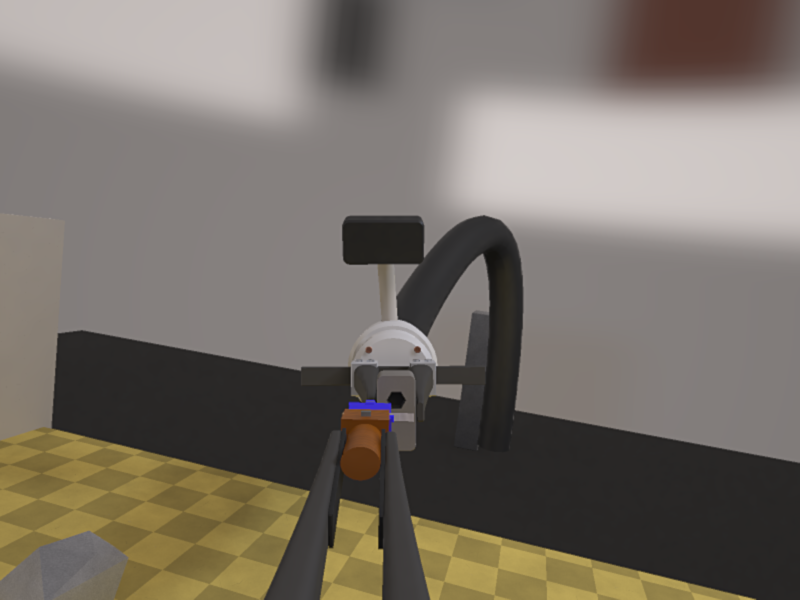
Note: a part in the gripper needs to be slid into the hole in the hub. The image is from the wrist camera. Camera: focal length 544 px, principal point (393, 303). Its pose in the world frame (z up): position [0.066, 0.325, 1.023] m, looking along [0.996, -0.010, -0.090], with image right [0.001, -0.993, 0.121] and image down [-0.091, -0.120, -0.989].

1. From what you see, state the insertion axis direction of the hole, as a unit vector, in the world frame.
[1.00, 0.00, -0.09]

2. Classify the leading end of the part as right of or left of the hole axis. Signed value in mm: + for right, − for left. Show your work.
Tip at (370, 406), hole at (396, 400)
Gap along the axis ≈ 5.3 mm
Pushed straight in, it lands at (370, 404)
Its miss has a component of 25.6 px left
Scale that way ≈ 2.28 px/mm
Offset = 25.6 / 2.28 = 11.2 mm
Final answer: -11.2

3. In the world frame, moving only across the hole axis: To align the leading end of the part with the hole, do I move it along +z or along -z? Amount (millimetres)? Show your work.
Move right ≈ 11.2 mm, along [0.01, -0.99, 0.12]
Move down in the image ≈ -1.8 mm, along [-0.09, -0.12, -0.99]
z: 11.2 × 0.12 + -1.8 × -0.99 = 3.1 mm
Final answer: +z, 3.1 mm

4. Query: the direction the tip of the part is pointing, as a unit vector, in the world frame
[1.00, 0.00, -0.09]

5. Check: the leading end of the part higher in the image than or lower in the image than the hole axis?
Lower

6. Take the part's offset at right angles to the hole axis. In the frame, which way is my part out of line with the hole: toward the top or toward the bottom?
bottom

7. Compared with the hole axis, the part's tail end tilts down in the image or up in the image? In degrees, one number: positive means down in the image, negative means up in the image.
0

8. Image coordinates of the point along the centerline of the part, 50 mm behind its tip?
(365, 434)

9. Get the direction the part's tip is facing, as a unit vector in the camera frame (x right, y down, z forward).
[-0.01, 0.00, 1.00]

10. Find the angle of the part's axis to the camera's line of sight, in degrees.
11 degrees

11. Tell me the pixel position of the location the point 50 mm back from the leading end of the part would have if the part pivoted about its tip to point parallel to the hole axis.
(365, 434)

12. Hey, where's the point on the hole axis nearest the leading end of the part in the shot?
(396, 402)
